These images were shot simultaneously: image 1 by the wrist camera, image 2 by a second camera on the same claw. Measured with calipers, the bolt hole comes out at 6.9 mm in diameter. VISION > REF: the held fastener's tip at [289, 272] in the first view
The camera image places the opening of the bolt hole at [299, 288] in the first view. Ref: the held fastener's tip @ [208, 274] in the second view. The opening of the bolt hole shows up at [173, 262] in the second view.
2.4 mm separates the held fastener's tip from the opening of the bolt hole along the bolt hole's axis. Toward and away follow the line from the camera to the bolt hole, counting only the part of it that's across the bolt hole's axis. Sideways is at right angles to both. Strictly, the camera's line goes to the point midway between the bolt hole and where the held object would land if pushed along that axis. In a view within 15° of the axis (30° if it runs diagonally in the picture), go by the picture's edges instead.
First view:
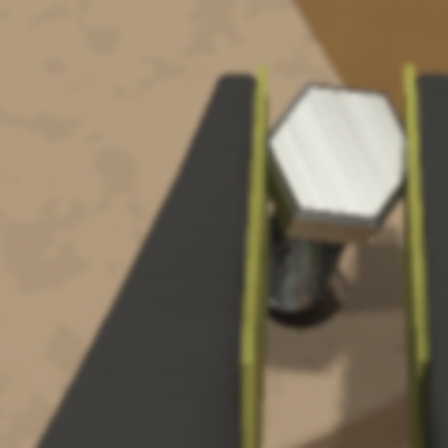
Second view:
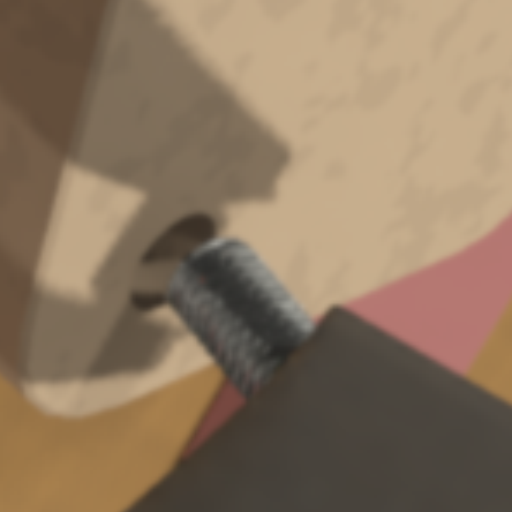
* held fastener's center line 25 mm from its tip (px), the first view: [337, 162]
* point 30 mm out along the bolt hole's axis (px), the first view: [308, 69]
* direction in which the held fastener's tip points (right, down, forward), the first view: [-0.14, 0.30, 0.94]
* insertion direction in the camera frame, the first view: [-0.03, 0.49, 0.87]
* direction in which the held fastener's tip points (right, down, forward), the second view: [-0.54, -0.61, 0.58]
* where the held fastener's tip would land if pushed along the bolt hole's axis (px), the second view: [180, 251]
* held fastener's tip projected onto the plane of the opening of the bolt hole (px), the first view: [289, 288]

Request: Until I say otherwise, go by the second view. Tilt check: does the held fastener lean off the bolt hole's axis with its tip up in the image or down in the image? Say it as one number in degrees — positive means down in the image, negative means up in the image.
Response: -9

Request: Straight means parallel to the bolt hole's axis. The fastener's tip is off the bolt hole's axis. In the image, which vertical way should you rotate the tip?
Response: Down

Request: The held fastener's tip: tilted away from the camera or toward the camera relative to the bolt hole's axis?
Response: away

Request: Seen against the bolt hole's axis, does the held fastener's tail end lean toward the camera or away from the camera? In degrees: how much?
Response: toward, 10 degrees

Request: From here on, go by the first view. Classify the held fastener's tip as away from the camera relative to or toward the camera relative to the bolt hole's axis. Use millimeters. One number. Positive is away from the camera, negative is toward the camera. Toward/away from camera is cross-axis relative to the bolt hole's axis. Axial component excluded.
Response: 0.0

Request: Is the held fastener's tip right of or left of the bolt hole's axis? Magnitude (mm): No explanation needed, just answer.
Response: left, 0.8 mm

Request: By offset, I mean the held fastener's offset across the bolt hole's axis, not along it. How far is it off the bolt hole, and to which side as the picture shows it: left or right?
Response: 0.8 mm to the left
